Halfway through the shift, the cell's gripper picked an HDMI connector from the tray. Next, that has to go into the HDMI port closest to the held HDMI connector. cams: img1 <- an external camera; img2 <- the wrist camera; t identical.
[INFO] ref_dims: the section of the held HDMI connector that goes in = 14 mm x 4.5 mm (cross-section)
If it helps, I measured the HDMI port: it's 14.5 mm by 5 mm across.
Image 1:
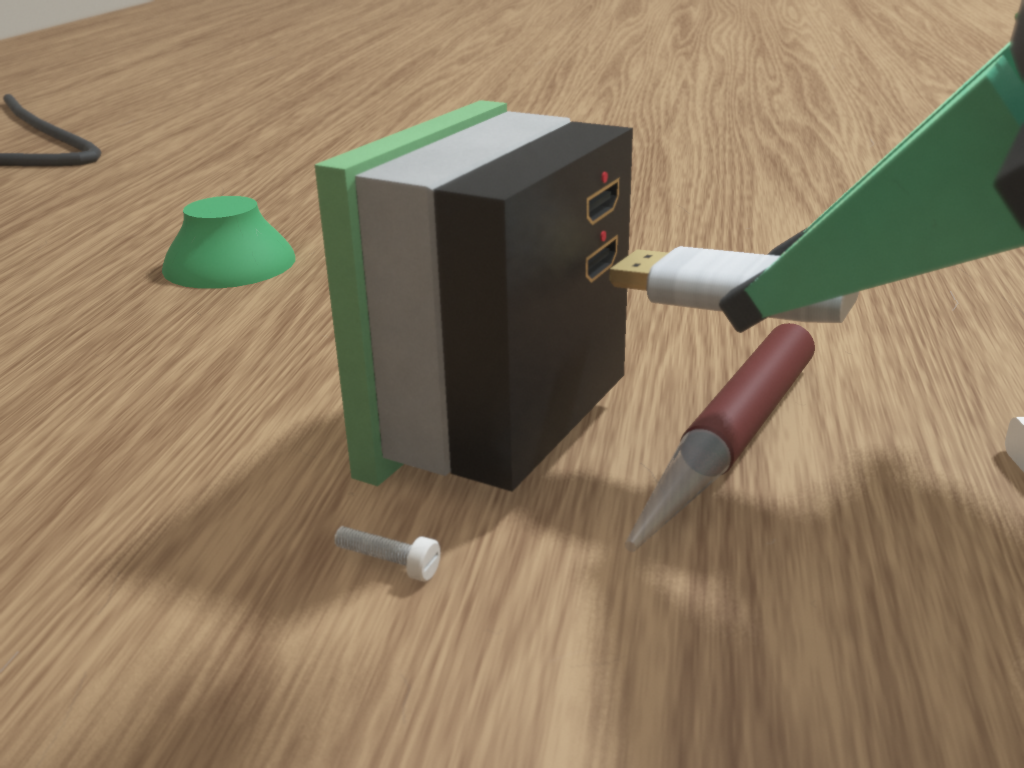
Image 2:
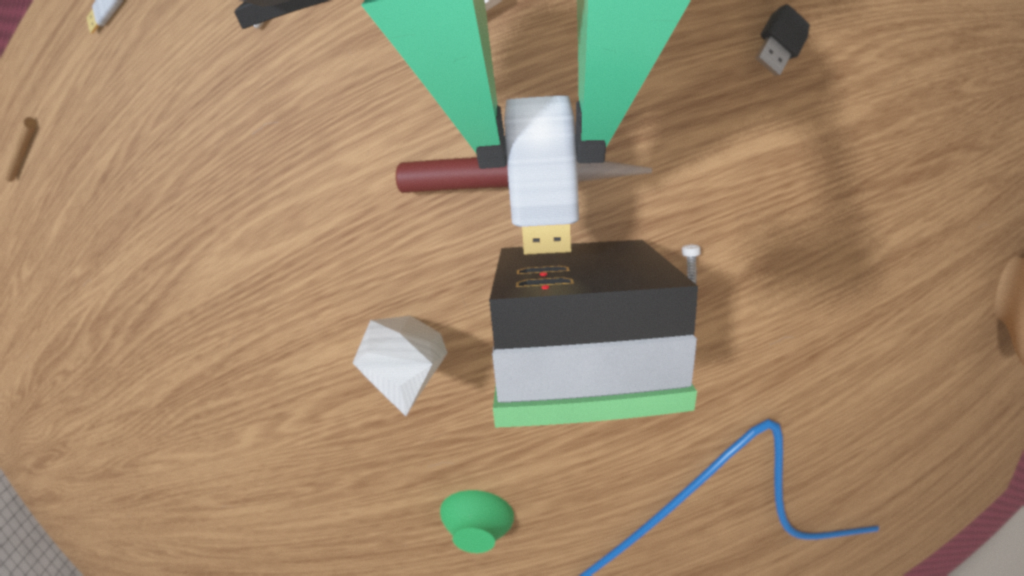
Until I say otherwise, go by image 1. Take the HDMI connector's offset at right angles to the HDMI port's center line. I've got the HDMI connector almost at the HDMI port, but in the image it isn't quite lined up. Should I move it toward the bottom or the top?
top

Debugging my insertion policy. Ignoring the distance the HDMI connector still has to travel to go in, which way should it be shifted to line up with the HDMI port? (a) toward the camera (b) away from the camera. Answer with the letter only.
b

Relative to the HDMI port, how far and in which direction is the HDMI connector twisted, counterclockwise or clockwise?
It's twisted 2° clockwise.

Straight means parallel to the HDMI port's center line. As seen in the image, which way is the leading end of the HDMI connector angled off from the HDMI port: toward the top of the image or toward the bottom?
bottom
